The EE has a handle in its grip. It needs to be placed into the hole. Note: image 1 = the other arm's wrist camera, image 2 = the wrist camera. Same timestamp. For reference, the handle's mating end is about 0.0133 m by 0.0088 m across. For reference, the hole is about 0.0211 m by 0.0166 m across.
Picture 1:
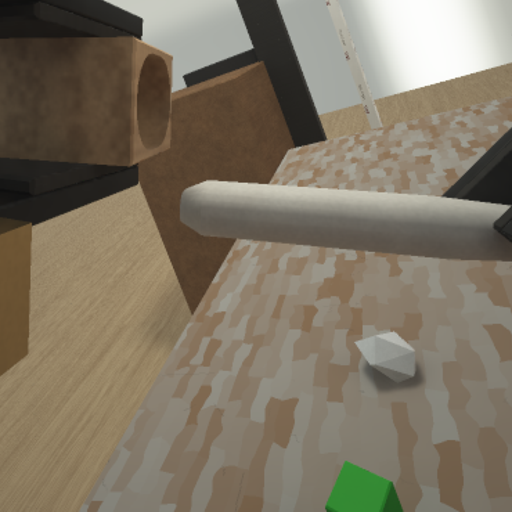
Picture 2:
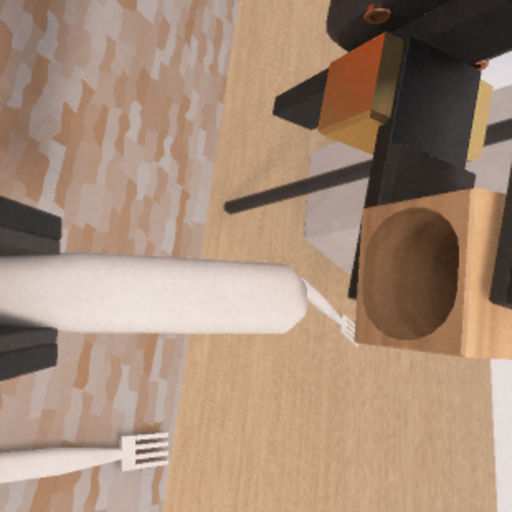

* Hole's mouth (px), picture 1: (155, 101)
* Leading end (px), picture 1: (183, 204)
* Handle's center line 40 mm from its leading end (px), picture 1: (420, 224)
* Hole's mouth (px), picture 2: (406, 273)
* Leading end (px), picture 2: (297, 299)
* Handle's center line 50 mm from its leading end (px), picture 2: (40, 290)
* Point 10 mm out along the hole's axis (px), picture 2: (356, 267)
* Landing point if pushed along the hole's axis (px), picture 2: (316, 301)
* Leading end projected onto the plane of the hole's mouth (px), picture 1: (160, 202)
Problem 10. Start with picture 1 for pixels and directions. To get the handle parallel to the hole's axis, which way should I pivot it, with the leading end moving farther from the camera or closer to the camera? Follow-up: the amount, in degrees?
Farther, 3°
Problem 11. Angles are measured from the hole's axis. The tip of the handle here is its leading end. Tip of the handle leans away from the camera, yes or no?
No
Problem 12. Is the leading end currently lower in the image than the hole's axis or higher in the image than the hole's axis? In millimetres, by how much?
Lower, 18.2 mm
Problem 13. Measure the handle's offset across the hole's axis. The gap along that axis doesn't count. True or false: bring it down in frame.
False
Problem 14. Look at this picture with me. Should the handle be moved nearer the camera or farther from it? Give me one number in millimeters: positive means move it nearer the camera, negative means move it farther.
+7.4 mm
